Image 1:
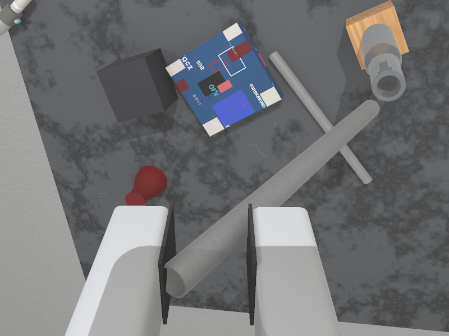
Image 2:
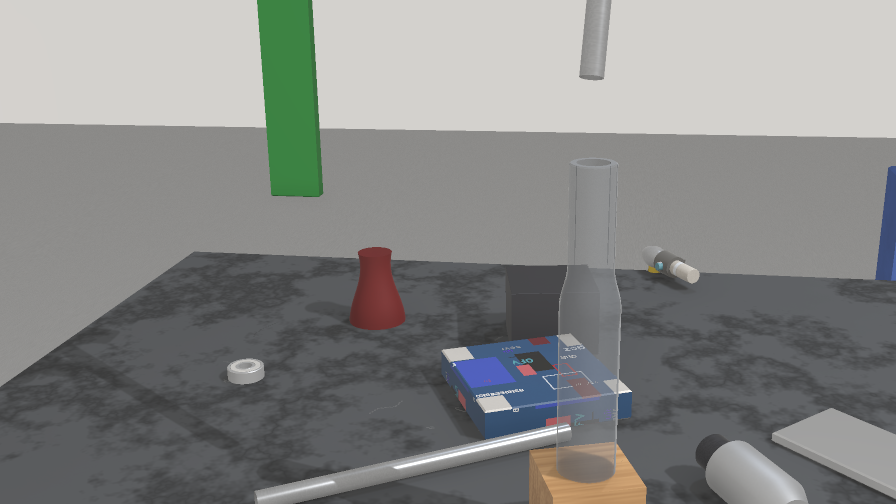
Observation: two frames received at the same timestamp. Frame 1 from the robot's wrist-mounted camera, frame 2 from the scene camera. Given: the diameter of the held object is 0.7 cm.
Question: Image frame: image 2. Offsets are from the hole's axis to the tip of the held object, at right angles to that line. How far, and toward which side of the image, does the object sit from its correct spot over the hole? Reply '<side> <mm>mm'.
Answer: left 1.2mm
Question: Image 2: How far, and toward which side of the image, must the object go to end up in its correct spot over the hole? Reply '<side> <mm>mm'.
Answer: right 1.2mm
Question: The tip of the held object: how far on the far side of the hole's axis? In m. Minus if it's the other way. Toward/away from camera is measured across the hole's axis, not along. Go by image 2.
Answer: 0.0082
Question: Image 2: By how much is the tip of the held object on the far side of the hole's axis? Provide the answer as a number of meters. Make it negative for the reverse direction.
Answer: 0.0082
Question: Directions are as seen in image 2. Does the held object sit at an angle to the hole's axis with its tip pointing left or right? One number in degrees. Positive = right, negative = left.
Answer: -4
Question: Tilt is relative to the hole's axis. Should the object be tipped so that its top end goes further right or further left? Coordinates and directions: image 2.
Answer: left
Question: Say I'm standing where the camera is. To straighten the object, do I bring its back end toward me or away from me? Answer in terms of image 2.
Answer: Toward
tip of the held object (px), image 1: (370, 108)
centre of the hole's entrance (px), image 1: (388, 86)
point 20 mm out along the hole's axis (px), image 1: (392, 101)
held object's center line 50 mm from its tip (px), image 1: (319, 153)
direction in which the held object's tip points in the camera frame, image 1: [0.55, -0.37, 0.75]
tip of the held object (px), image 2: (591, 77)
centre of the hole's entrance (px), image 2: (593, 162)
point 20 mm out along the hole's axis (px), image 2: (595, 91)
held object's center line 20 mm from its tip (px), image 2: (598, 7)
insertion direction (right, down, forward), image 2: [0.02, 0.95, 0.30]
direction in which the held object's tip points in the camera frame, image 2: [-0.10, 0.99, -0.02]
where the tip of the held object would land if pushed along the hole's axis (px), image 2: (589, 156)
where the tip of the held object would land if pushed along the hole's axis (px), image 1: (368, 90)
